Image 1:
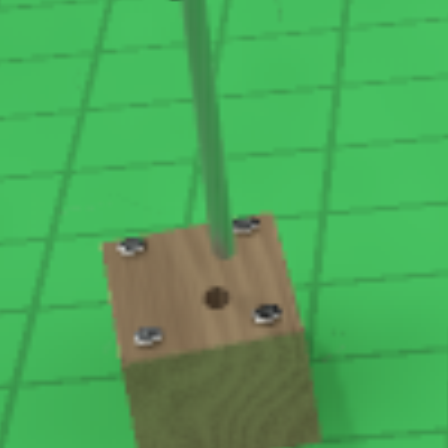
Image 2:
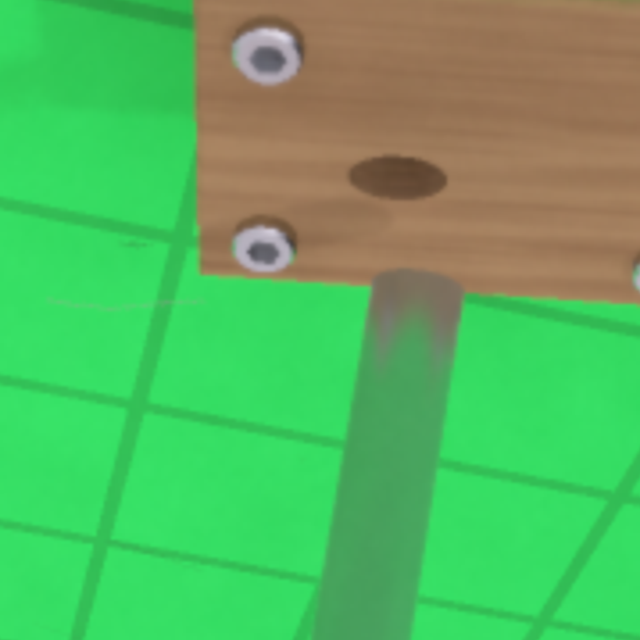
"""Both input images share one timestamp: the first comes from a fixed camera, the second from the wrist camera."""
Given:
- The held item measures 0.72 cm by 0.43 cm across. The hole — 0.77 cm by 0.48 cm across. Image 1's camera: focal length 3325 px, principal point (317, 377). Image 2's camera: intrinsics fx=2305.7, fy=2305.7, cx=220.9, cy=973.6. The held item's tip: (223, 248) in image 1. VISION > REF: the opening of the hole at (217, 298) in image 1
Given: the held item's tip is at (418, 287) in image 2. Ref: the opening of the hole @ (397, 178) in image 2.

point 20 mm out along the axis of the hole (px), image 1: (199, 197)
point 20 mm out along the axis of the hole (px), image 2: (382, 390)
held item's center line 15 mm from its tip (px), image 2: (391, 452)
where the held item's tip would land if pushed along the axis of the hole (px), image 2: (424, 203)
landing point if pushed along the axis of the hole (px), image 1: (230, 289)

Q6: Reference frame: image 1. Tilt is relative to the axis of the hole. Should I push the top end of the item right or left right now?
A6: Left

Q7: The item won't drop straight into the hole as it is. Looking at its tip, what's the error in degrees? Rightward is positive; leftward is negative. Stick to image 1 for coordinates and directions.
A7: -2.4°

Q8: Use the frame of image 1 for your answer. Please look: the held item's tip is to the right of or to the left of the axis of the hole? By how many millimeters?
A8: 2.5 mm right

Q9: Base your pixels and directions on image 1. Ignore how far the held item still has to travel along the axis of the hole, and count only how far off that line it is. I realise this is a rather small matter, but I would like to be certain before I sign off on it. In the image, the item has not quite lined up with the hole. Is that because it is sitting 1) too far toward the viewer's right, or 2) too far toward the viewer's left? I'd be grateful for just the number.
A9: 1

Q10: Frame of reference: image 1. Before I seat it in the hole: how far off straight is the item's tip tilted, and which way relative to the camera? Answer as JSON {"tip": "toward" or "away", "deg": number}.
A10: {"tip": "away", "deg": 4.4}

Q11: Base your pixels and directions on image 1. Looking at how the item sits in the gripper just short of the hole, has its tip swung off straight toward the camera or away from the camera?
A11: Its tip has swung 4.4° away from the camera.

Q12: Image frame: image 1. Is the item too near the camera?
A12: No

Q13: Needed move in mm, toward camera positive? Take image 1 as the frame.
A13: 2.3 mm

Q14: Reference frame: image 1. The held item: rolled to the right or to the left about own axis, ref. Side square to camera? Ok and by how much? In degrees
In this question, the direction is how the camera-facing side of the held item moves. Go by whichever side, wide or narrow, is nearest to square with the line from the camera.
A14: Hard to tell from this view: probably between 23.0 deg left and 27.0 deg right. I'd look again from closer, or from another side.

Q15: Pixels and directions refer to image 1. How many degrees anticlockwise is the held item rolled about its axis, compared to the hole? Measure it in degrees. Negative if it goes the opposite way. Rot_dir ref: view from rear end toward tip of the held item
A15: -0.2
